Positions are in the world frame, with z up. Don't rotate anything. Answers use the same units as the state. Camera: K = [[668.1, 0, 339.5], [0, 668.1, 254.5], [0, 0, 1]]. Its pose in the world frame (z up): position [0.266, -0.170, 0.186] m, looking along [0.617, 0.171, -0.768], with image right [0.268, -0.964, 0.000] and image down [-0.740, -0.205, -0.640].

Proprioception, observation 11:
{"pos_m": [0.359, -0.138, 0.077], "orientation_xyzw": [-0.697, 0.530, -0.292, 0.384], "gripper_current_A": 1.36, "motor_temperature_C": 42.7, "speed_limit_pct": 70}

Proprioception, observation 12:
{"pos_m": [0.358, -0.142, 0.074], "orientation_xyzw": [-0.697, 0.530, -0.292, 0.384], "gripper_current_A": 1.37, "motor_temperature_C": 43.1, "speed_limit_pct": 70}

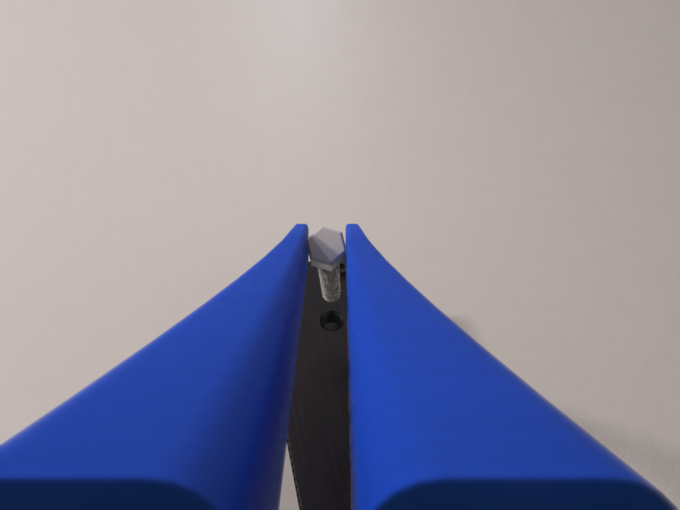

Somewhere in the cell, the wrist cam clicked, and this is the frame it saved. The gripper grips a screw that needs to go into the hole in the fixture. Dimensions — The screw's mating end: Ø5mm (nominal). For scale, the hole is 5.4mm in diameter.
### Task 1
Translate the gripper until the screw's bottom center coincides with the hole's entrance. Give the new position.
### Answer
[0.361, -0.141, 0.057]
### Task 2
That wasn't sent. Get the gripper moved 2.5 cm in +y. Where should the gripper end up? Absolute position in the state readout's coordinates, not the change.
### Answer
[0.358, -0.117, 0.074]
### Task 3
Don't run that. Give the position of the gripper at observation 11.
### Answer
[0.359, -0.138, 0.077]
